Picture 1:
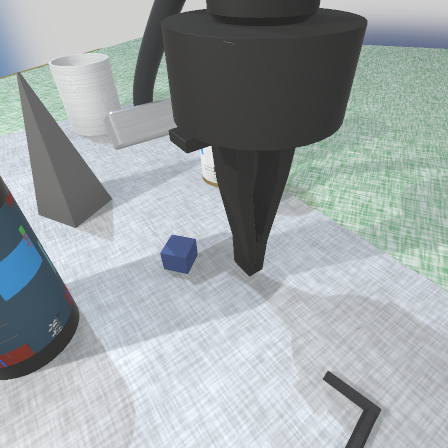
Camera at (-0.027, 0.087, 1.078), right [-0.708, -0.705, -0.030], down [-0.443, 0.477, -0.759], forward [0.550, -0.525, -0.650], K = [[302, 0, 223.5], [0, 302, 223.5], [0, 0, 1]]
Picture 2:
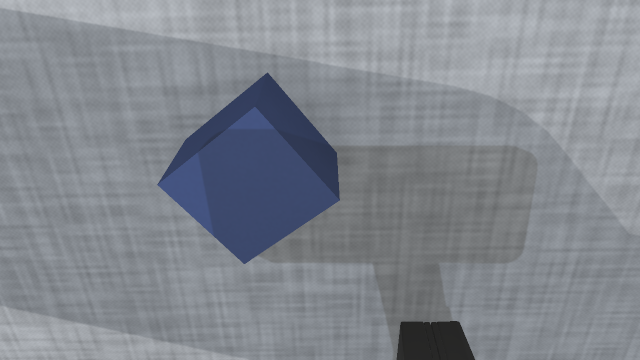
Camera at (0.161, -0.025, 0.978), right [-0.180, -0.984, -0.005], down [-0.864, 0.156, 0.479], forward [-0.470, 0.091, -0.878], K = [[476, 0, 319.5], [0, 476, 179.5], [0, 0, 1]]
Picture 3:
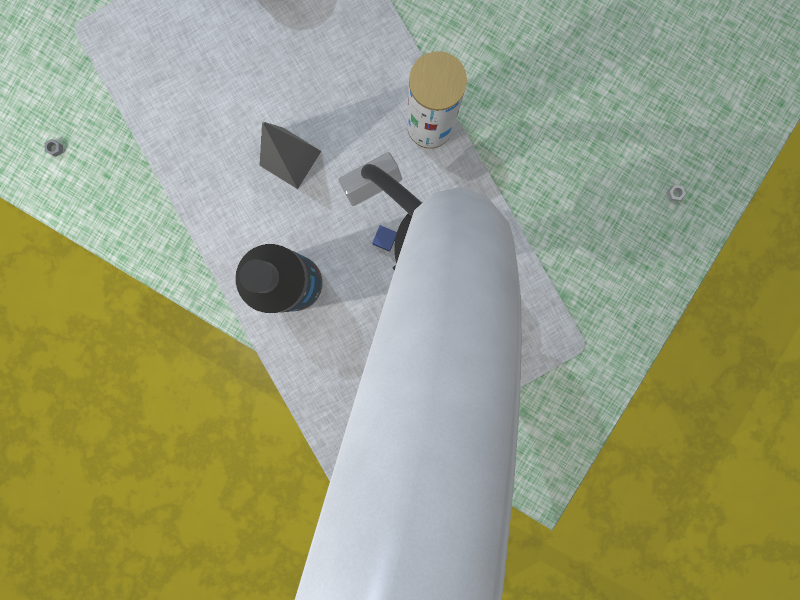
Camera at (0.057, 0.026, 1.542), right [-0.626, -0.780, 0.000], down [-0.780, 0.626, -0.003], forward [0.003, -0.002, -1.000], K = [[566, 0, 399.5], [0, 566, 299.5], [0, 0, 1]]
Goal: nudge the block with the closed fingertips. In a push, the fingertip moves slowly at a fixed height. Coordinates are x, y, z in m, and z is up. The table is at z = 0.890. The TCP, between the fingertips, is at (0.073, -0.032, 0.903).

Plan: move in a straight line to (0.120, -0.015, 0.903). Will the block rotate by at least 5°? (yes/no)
yes

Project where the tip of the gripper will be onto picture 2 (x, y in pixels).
(308, 182)

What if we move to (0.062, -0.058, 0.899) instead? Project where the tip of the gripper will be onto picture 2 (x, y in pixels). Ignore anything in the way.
(533, 355)
